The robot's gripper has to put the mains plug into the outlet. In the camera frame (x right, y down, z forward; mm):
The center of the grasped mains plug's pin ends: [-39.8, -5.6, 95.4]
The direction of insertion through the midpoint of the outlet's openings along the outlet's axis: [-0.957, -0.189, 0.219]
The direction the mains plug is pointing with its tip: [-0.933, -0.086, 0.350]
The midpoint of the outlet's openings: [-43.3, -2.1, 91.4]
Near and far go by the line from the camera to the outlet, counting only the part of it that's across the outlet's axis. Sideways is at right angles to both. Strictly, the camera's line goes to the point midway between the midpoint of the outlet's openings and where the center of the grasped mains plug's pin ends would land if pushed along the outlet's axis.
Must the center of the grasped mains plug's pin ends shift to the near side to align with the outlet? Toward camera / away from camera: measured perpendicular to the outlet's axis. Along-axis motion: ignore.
yes
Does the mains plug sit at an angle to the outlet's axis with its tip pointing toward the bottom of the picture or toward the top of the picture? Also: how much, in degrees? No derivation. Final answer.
down, 5°
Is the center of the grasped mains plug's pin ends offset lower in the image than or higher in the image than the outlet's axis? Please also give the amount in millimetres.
higher, 4.3 mm
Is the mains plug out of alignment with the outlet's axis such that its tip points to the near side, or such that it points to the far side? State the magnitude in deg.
far side, 8°
